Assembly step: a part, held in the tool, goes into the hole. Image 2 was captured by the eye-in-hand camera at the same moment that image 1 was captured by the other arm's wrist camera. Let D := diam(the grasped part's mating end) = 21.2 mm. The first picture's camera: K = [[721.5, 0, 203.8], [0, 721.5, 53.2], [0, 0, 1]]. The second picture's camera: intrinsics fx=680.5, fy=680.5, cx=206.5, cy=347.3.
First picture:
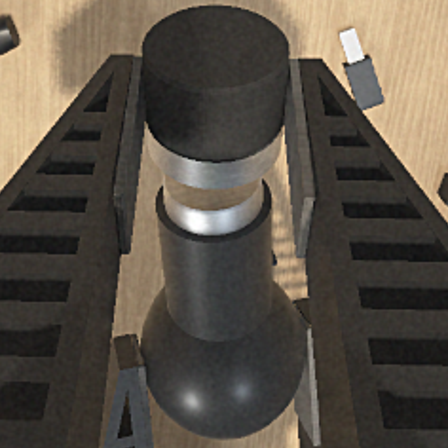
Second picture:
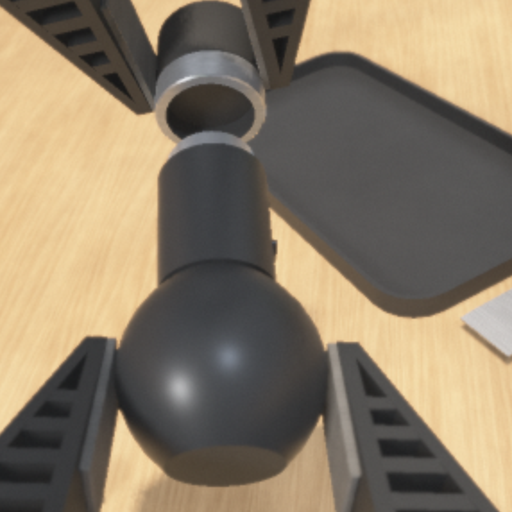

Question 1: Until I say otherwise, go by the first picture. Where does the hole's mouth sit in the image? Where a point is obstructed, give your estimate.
[214, 140]

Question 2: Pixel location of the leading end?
[212, 177]

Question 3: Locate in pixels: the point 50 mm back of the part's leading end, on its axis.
[221, 331]

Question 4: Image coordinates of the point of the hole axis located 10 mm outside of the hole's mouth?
[213, 175]

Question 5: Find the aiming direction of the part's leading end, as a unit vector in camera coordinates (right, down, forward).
[-0.05, -0.85, -0.52]

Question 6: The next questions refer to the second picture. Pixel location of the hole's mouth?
[210, 117]

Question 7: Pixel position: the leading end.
[211, 163]

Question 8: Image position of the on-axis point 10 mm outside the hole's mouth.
[210, 150]

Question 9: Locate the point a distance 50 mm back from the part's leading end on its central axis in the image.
[219, 348]

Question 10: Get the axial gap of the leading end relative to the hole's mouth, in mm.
12 mm

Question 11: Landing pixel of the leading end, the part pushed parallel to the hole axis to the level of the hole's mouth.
[210, 122]

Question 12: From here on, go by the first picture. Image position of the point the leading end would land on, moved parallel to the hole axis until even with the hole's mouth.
[212, 134]

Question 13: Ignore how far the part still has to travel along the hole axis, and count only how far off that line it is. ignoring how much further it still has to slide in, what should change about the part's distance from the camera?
make it closer

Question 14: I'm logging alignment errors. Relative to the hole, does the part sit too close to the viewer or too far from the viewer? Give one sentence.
It sits too far from the viewer.

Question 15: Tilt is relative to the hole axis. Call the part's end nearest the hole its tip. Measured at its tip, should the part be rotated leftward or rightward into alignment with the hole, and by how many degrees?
Rightward, 3°

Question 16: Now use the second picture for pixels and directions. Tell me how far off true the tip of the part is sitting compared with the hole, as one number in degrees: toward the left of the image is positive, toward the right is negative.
2°

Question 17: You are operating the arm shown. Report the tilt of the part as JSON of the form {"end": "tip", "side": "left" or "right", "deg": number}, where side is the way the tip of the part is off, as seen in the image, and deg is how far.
{"end": "tip", "side": "left", "deg": 2}
